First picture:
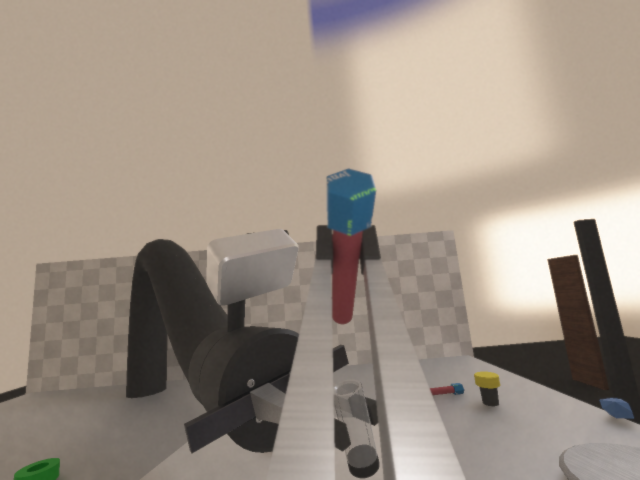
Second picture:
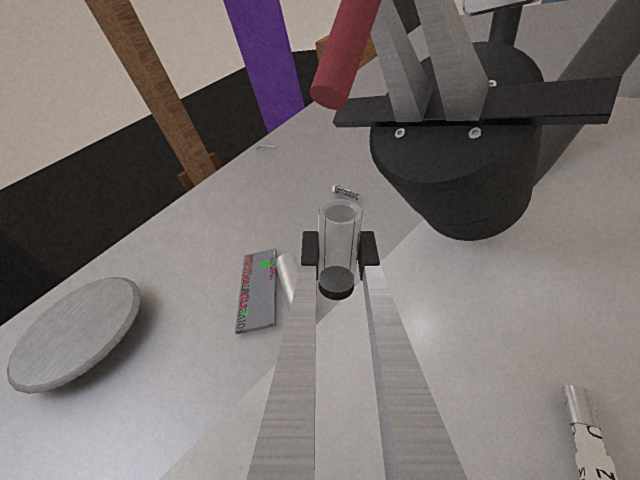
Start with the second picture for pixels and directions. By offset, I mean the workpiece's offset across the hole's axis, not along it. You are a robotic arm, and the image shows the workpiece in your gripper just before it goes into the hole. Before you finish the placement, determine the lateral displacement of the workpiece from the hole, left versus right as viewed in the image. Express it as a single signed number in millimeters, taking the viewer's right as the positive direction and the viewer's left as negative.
-5 mm

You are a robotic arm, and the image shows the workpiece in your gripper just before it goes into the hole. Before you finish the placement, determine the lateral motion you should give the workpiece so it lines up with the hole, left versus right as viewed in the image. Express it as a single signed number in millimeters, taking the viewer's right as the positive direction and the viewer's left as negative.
+5 mm

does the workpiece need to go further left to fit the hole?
no

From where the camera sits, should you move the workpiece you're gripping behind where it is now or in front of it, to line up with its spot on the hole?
In front

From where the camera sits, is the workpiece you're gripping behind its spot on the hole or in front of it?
Behind

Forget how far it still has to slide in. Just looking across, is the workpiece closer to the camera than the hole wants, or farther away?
farther away

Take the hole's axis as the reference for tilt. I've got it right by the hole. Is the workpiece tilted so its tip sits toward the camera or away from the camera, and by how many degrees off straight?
Tip toward the camera, 45°

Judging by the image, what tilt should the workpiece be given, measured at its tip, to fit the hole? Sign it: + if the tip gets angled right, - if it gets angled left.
16°
